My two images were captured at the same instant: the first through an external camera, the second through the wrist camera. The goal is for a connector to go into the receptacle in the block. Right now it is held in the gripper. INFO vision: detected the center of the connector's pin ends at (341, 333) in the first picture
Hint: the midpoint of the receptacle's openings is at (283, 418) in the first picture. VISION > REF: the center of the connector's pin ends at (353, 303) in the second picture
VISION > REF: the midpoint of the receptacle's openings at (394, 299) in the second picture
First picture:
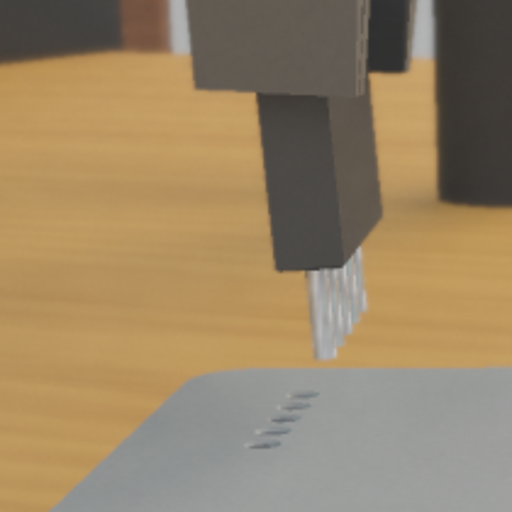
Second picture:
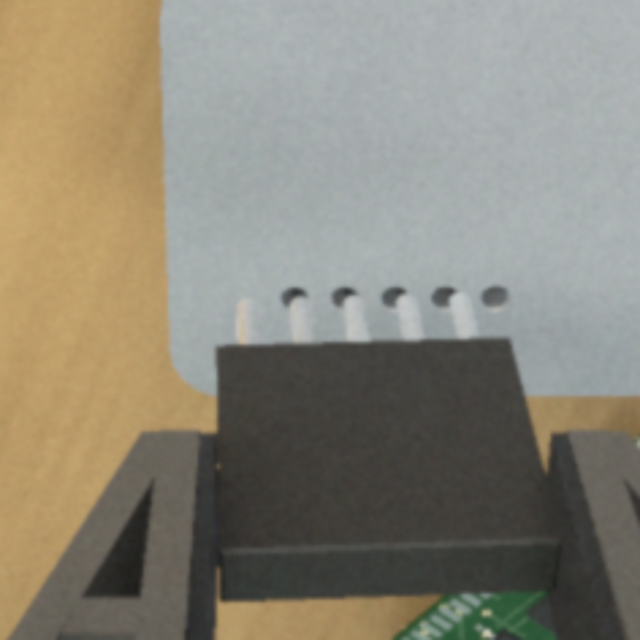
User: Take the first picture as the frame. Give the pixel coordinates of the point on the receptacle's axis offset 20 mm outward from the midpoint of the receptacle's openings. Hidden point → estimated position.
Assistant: (274, 200)
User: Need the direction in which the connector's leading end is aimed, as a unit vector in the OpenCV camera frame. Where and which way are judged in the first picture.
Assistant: [0.08, 0.97, 0.24]
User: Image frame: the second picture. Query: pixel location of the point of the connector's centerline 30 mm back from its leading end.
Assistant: (388, 558)
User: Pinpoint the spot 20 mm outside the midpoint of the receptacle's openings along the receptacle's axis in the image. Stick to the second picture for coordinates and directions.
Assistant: (415, 437)
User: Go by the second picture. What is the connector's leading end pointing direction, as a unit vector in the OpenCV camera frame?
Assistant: [-0.04, -0.51, 0.86]
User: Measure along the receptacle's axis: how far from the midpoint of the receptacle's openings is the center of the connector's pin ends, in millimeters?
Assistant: 7.0 mm
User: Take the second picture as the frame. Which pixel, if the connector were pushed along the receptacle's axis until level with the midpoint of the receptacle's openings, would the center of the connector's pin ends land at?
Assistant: (349, 260)
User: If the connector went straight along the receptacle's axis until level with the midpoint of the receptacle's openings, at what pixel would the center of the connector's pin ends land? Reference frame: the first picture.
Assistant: (344, 406)
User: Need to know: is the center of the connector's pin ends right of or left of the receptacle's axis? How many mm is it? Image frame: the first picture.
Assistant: right, 5.6 mm
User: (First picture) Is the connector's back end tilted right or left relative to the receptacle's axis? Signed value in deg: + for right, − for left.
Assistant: -3.7
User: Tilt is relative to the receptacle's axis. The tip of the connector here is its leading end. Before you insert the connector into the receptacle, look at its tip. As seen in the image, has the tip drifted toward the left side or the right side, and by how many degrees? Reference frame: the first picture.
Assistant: The right side, 3.7 degrees
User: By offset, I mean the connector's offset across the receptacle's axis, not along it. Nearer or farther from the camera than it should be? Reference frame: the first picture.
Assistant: farther
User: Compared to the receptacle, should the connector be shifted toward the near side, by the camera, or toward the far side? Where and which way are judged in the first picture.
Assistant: Toward the near side, 3.9 mm.
